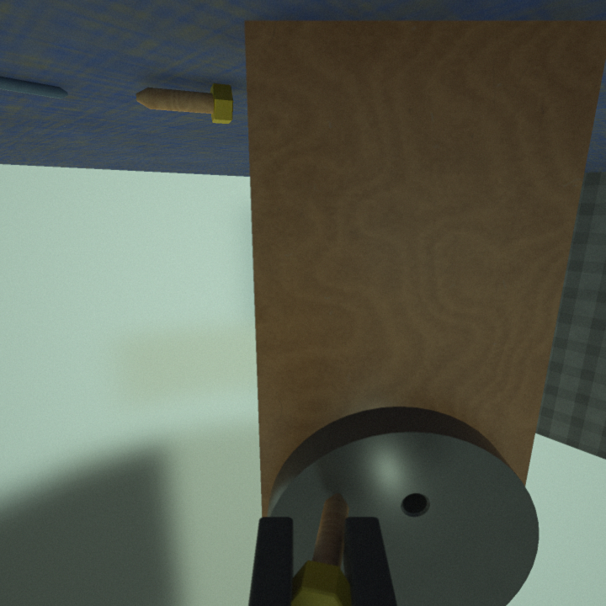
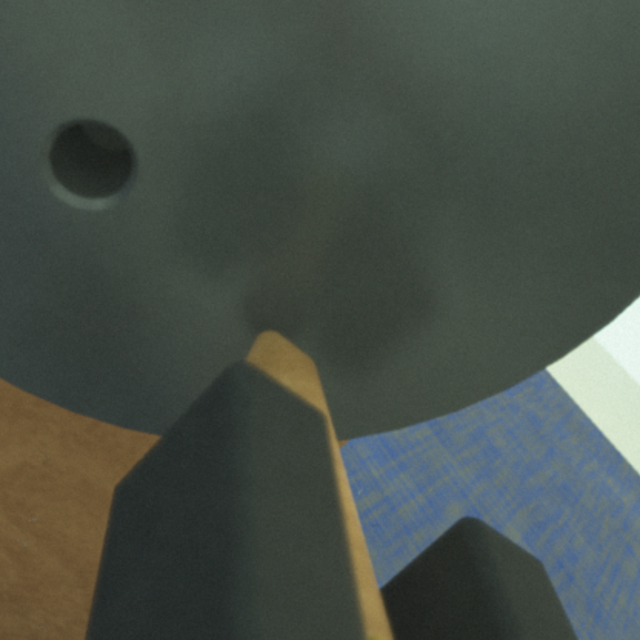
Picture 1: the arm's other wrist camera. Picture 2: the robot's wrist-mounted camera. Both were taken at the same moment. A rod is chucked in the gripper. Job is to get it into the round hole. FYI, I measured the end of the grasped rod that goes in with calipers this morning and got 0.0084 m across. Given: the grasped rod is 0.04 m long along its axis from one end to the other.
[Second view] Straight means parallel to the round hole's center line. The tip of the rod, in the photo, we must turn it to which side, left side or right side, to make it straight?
right
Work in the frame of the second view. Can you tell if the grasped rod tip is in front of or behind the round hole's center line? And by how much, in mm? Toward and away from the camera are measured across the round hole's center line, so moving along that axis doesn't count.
Behind, 17 mm
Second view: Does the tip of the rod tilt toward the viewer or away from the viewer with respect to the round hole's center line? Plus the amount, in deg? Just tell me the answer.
Toward, 6°
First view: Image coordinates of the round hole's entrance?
(415, 505)
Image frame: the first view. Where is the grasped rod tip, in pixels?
(338, 496)
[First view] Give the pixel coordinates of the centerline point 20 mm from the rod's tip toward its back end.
(329, 545)
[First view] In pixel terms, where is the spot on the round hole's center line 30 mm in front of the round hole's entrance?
(446, 589)
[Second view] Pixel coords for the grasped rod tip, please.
(268, 340)
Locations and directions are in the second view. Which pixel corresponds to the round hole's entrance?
(88, 165)
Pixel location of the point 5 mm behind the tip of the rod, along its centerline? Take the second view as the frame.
(276, 377)
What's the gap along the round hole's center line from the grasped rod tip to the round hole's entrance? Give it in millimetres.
1 mm
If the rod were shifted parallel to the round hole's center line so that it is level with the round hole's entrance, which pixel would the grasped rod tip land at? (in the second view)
(268, 335)
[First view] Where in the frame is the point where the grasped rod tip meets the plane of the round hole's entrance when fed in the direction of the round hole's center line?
(338, 494)
